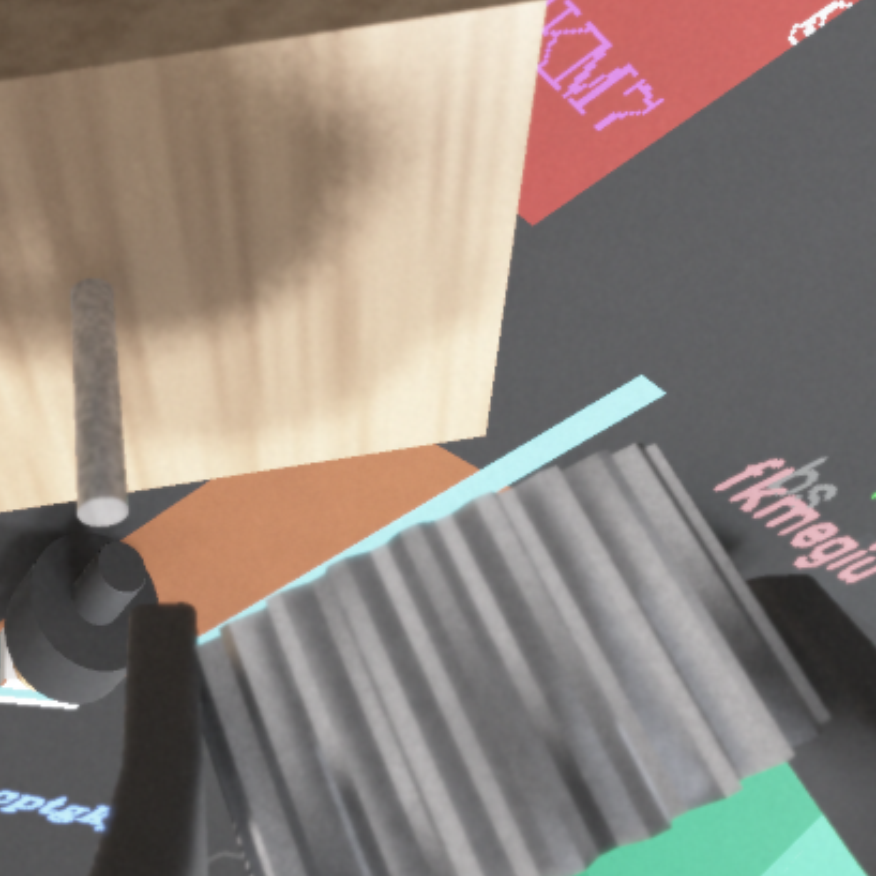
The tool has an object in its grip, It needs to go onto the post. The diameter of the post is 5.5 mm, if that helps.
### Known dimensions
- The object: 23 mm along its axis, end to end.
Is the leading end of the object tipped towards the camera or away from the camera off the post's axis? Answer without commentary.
towards
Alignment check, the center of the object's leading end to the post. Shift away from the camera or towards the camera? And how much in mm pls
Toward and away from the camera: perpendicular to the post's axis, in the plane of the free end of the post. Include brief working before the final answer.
Leading end at (421, 563), post at (103, 512)
Gap along the axis ≈ 12.0 mm
Pushed straight on, it lands at (387, 455)
Its miss has a component of 7.2 px towards the camera
Scale that way ≈ 5.22 px/mm
Offset = 7.2 / 5.22 = 1.4 mm
=> away, 1.4 mm
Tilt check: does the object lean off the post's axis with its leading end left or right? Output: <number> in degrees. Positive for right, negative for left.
-12
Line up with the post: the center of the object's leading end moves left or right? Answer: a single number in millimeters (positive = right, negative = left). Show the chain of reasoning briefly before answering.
Leading end at (421, 563), post at (103, 512)
Gap along the axis ≈ 12.0 mm
Pushed straight on, it lands at (387, 455)
Its miss has a component of 290.4 px right
Scale that way ≈ 9.44 px/mm
Offset = 290.4 / 9.44 = 30.8 mm
=> -30.8
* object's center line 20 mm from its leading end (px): (532, 797)
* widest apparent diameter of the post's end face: 52 px
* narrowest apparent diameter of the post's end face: 28 px
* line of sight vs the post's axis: 59°
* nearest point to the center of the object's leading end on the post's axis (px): (108, 625)
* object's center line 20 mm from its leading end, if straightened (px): (493, 799)
